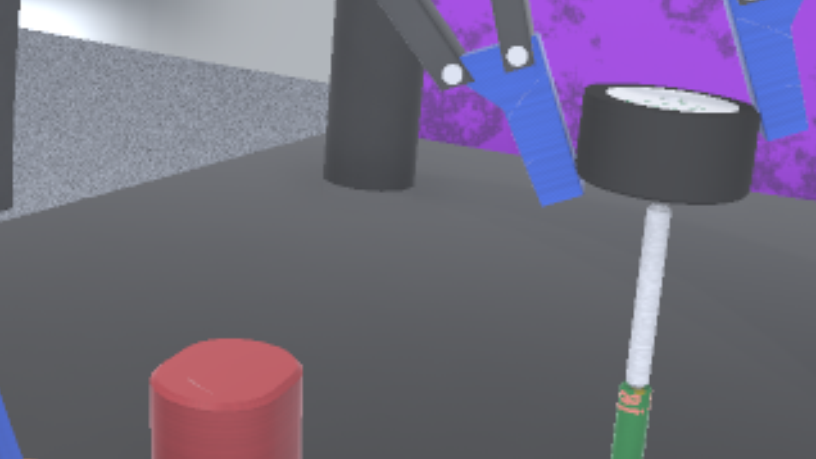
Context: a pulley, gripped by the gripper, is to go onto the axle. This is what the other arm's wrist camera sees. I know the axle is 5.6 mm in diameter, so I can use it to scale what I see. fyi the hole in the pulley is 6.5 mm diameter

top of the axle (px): [659, 204]
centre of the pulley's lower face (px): [662, 181]
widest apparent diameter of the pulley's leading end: 177 px
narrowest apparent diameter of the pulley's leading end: 39 px
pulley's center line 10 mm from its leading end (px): [667, 139]
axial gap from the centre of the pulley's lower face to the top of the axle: 5.0 mm
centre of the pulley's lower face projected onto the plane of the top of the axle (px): [659, 202]
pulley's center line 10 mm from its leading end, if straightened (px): [667, 139]
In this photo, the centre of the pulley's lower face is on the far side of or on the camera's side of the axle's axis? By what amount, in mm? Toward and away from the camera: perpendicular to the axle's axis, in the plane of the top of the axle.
Unclear from this view: somewhere between 7.0 mm to the camera's side and 5.0 mm to the far side. I'd look again from closer, or from another side.
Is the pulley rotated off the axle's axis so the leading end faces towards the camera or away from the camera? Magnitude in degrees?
1° away
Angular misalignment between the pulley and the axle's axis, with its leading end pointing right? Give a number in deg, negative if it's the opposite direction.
0
